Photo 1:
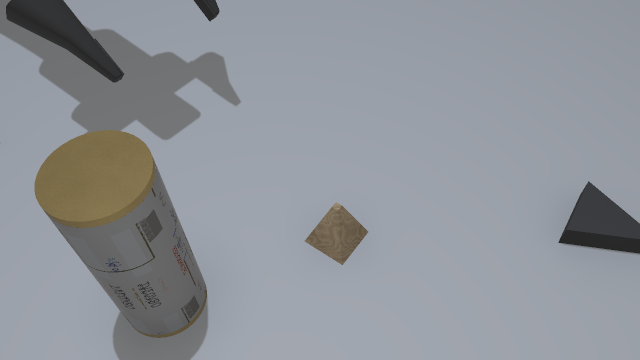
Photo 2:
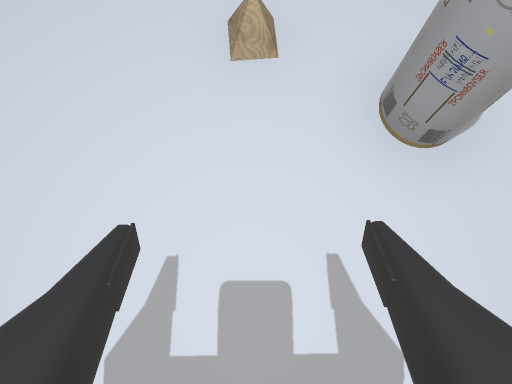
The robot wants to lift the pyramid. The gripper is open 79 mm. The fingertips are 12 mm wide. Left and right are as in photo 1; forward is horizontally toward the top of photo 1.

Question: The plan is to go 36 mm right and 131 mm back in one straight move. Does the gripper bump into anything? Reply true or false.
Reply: true
